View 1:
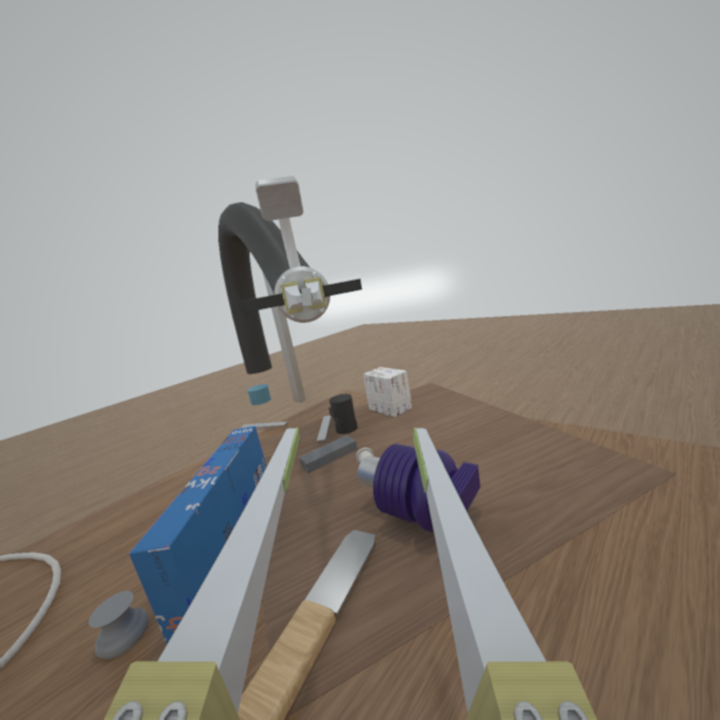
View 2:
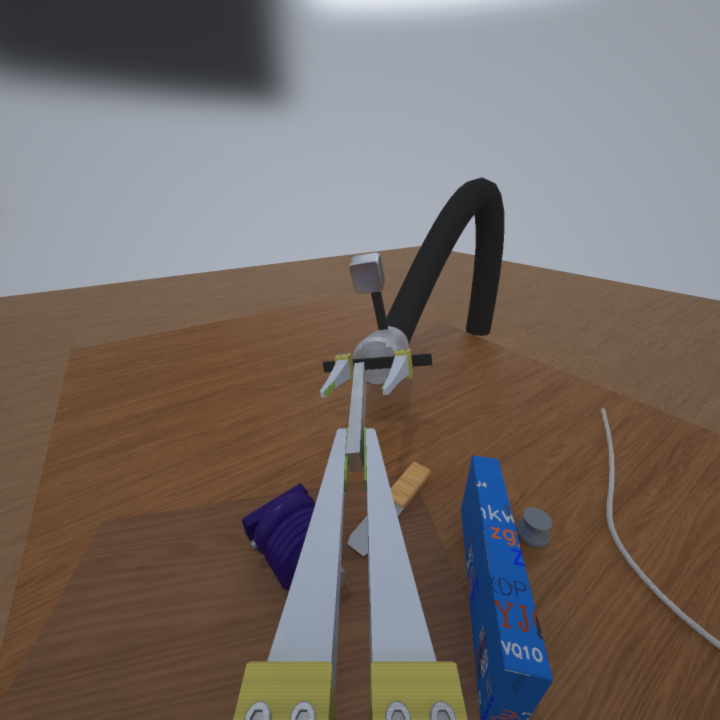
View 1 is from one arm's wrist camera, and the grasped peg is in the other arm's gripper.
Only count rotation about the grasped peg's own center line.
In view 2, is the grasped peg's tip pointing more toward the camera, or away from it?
Away
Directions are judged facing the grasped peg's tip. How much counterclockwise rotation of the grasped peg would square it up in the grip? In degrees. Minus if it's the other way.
9
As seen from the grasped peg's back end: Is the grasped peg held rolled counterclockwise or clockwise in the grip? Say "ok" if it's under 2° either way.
Counterclockwise
